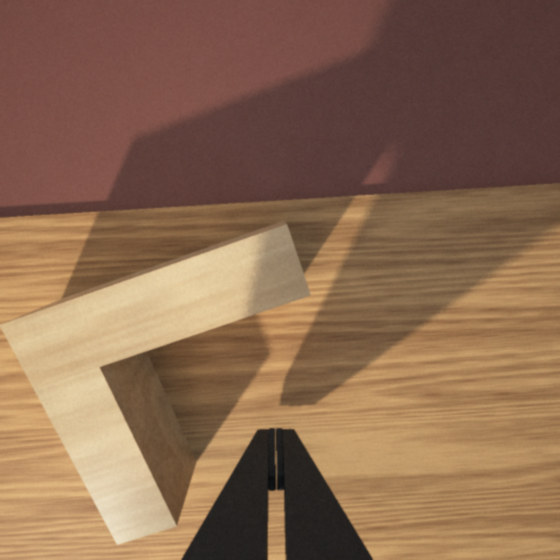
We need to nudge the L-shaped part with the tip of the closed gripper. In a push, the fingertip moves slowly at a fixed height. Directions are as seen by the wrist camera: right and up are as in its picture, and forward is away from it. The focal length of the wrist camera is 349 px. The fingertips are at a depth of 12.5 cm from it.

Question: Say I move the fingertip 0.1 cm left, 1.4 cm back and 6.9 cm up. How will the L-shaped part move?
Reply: It slides, and turns counterclockwise by about 20° (seen from above).

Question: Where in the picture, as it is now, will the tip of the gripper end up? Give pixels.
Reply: [272, 239]

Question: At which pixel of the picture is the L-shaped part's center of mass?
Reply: [152, 354]

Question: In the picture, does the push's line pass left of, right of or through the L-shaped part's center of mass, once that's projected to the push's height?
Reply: Right of it

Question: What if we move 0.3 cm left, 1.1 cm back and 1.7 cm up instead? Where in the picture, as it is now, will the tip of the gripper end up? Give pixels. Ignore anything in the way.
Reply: [265, 399]
